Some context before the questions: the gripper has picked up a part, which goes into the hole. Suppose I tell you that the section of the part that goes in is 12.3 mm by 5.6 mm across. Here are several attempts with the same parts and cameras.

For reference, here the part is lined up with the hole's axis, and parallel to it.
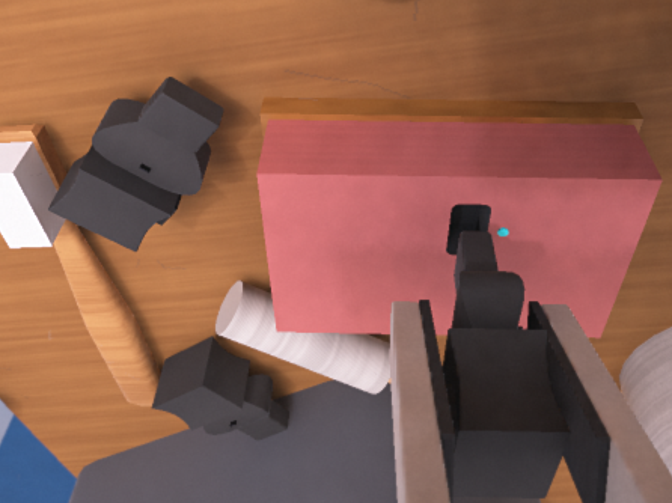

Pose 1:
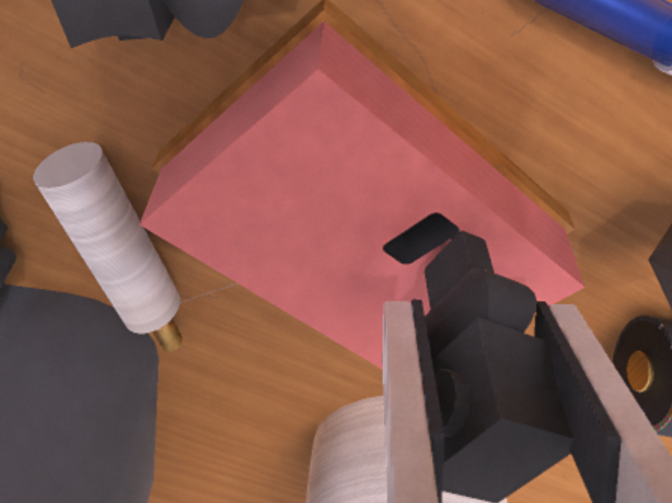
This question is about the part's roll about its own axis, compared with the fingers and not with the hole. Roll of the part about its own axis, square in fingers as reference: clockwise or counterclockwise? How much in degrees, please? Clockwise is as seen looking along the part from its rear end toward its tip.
Clockwise, 30 deg

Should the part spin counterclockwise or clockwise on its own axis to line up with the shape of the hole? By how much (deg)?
Clockwise, 14 deg

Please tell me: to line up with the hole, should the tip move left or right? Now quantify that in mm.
Left, 5.7 mm

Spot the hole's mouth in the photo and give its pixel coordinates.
(420, 239)

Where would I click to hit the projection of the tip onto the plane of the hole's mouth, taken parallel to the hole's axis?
(452, 243)

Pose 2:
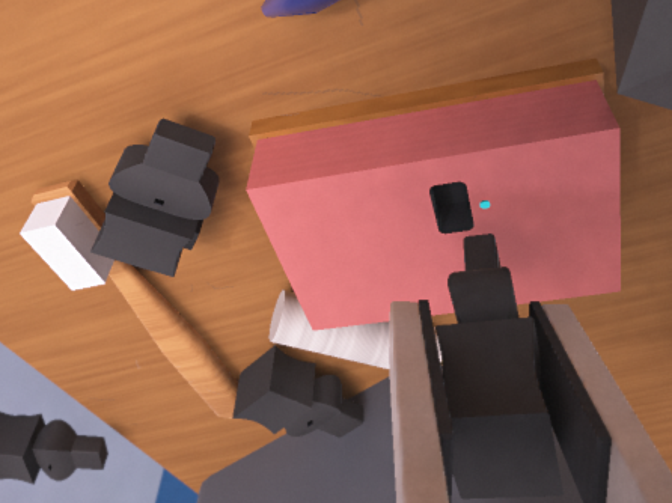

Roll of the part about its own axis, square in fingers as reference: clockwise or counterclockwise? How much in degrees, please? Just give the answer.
Counterclockwise, 15 deg

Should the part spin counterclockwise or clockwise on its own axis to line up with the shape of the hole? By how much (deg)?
Clockwise, 1 deg

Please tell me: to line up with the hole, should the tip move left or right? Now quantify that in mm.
Left, 4.4 mm

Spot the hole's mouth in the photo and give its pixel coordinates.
(452, 208)

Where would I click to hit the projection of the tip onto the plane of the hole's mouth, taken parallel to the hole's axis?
(474, 206)
